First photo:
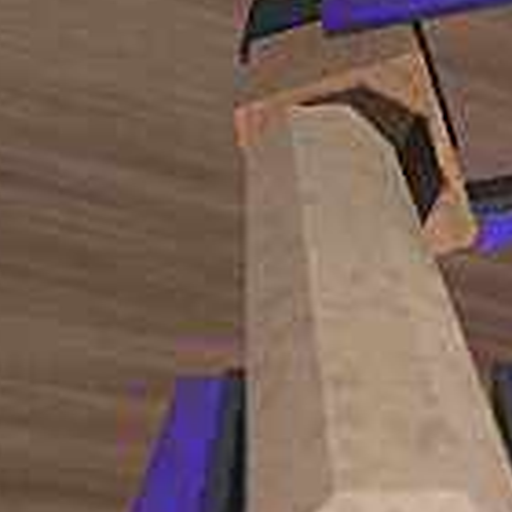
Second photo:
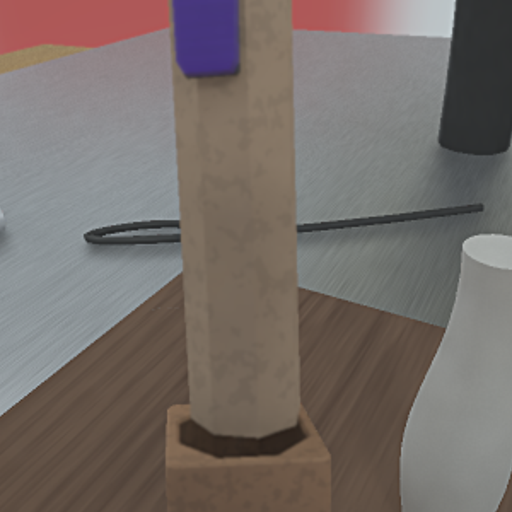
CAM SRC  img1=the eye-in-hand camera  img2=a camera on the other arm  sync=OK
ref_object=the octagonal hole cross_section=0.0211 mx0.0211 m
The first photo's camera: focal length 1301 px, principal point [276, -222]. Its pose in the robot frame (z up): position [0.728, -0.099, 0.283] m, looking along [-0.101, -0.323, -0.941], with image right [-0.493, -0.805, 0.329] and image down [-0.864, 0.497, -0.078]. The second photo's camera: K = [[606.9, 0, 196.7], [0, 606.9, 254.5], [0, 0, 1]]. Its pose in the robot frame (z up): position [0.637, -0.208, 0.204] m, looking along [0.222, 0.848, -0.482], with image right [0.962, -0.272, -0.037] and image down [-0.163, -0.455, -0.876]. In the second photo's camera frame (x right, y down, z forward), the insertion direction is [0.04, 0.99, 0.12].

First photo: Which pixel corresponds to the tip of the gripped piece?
[320, 177]
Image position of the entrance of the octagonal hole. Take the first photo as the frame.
[355, 175]
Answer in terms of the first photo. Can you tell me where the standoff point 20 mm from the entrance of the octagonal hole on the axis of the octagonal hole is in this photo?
[361, 234]
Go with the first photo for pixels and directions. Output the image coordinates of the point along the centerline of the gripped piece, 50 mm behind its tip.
[352, 364]
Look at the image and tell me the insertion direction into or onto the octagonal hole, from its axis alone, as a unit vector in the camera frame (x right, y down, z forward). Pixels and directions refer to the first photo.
[0.03, -0.02, 1.00]
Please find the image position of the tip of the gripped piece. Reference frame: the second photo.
[246, 411]
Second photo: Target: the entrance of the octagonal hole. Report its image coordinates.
[240, 428]
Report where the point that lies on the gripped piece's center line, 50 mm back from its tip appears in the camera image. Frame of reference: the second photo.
[235, 124]
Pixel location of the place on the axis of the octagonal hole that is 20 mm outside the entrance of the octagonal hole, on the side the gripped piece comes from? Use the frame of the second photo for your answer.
[237, 313]
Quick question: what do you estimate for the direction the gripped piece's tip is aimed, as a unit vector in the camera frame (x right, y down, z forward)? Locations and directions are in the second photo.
[0.05, 0.98, 0.17]
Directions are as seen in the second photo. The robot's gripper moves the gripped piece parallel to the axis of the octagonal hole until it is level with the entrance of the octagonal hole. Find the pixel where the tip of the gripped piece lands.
[246, 418]
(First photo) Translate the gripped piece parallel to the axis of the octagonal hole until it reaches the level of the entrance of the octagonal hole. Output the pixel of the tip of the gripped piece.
[320, 174]
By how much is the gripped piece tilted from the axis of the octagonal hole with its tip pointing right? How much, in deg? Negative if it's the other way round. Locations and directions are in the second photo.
1
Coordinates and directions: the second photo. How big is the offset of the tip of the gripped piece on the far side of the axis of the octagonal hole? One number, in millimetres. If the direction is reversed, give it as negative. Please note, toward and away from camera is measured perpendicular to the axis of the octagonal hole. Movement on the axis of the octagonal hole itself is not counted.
4.4
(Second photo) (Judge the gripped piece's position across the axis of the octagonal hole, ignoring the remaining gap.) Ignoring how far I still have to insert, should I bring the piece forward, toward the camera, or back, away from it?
I should bring it forward.
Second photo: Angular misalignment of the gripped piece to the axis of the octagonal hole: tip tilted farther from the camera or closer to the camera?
farther
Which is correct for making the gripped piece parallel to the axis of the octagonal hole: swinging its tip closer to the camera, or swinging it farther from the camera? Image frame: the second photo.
closer
